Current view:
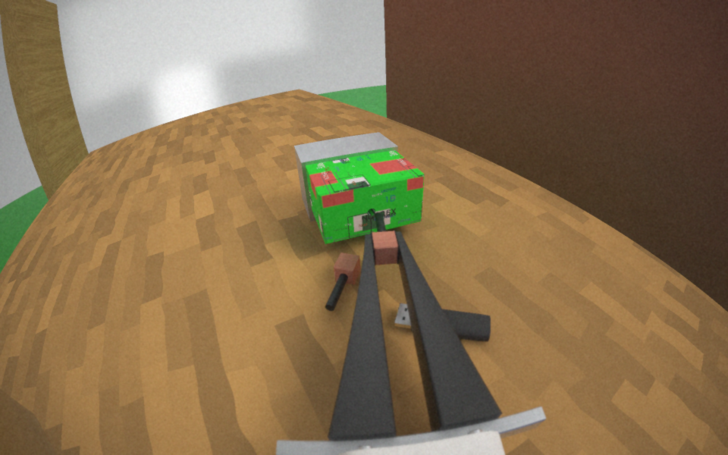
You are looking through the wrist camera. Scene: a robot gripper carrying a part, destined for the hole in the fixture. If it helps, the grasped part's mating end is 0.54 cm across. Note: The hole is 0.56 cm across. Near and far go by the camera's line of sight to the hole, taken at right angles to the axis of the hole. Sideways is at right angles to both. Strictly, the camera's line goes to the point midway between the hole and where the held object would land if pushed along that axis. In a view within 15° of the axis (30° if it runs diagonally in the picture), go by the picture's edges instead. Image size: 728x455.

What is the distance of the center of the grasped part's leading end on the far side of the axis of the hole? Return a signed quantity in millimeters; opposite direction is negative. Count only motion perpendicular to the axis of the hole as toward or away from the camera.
2.3
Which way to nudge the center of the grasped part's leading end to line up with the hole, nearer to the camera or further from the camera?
nearer
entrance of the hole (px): (371, 212)
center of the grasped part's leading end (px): (378, 216)
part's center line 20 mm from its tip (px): (382, 234)
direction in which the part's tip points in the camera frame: [-0.06, -0.57, 0.82]
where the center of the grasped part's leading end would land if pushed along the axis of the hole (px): (376, 212)
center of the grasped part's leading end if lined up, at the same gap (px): (374, 216)
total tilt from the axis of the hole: 16 degrees
